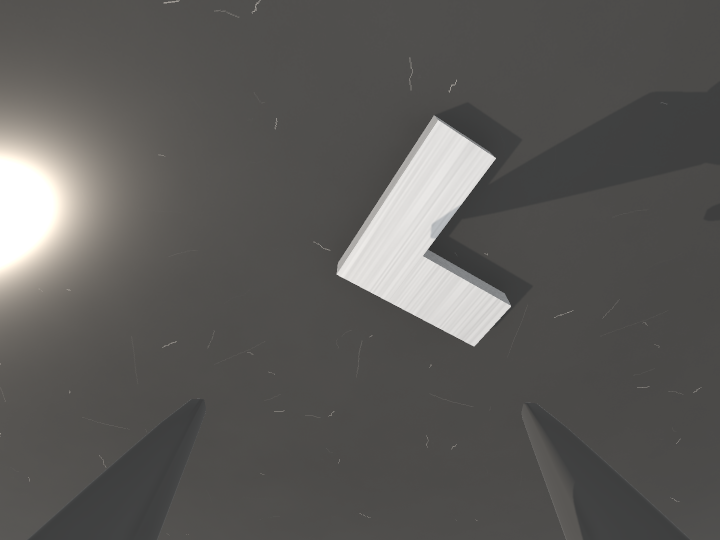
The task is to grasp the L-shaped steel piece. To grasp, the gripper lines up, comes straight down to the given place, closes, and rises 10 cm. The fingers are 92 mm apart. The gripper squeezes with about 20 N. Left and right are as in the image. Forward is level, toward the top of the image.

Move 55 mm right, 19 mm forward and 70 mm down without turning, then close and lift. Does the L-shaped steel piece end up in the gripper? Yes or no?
No

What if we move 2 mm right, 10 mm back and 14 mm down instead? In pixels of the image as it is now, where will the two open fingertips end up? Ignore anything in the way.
(228, 396) and (509, 399)

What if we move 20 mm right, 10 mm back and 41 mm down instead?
(296, 344) and (536, 347)

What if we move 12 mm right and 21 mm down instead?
(261, 356) and (538, 359)

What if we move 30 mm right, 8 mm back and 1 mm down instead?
(309, 422) and (618, 426)

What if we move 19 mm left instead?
(140, 403) and (456, 407)

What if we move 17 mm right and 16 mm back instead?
(267, 443) and (567, 447)
